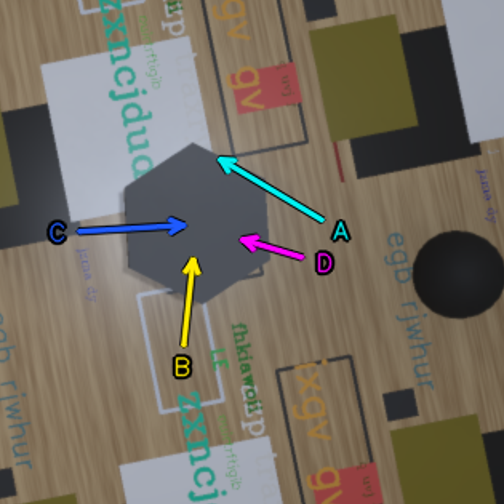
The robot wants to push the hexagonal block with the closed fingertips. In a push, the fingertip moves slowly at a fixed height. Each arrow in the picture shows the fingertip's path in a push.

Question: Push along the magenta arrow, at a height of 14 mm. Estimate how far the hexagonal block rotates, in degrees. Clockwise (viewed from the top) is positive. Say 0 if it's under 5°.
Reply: 0
